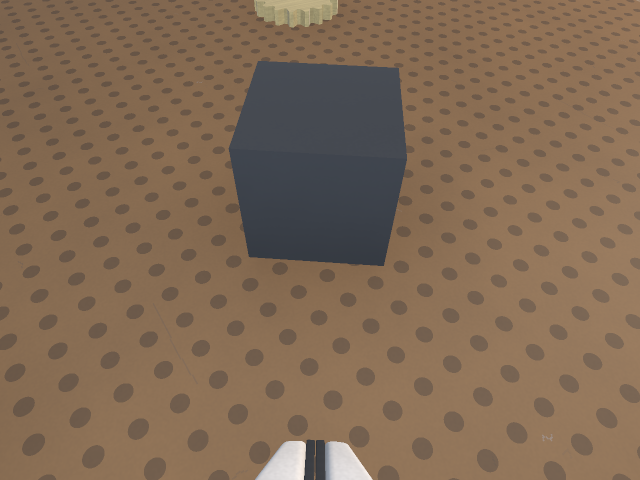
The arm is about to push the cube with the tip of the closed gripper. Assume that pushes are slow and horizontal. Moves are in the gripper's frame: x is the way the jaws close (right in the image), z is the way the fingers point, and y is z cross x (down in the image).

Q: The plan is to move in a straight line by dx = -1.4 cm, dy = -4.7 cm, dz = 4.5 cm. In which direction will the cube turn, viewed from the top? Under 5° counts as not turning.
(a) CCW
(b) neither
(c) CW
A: c

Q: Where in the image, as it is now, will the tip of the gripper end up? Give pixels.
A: (273, 211)

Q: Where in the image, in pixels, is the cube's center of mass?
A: (321, 164)
